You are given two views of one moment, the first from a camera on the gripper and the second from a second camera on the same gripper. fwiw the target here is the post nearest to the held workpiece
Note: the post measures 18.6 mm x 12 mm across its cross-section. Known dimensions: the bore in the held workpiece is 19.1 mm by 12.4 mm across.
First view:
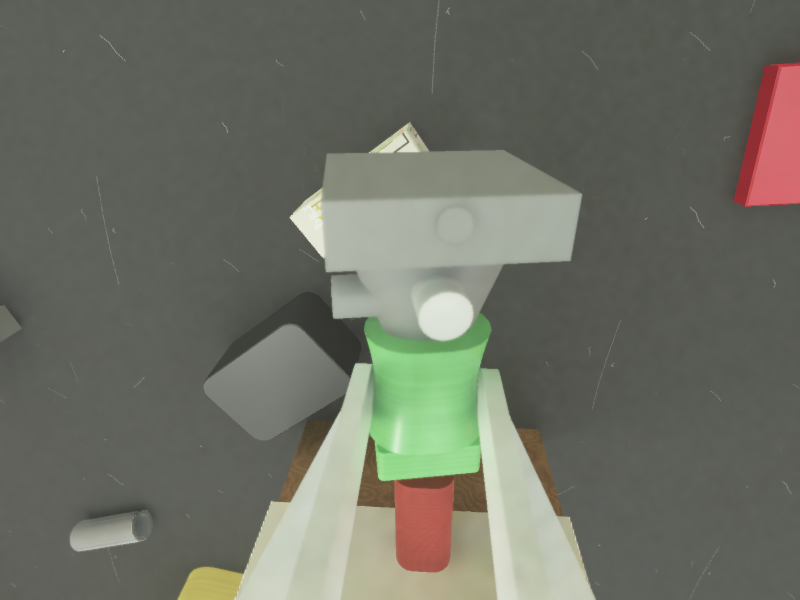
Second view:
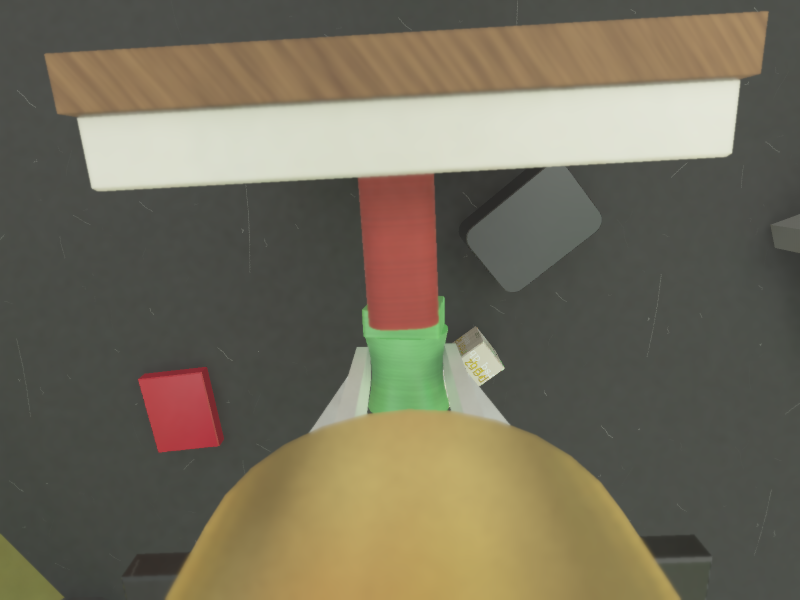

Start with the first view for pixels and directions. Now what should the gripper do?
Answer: Twist the held workpiece 11 degrees clockwise, as seen from its rear end. Then slide it straight on.
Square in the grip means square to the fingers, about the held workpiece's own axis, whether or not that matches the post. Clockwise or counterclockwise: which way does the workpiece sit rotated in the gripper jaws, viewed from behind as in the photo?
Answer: Counterclockwise
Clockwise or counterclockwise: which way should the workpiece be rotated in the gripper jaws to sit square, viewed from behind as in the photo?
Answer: Clockwise
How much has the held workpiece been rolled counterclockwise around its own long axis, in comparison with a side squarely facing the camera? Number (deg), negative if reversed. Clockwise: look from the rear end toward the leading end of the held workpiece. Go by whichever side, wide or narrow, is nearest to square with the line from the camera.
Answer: 11
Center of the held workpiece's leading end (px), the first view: (423, 447)
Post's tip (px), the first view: (424, 472)
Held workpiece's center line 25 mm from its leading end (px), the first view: (425, 379)
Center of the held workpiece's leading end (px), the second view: (404, 302)
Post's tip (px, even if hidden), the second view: (402, 276)
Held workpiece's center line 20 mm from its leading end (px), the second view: (406, 351)
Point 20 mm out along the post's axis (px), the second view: (405, 327)
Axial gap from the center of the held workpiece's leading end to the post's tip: 10.1 mm
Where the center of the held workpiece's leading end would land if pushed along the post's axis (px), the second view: (403, 276)
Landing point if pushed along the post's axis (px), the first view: (423, 472)
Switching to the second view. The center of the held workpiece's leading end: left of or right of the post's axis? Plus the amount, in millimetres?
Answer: 0.3 mm right
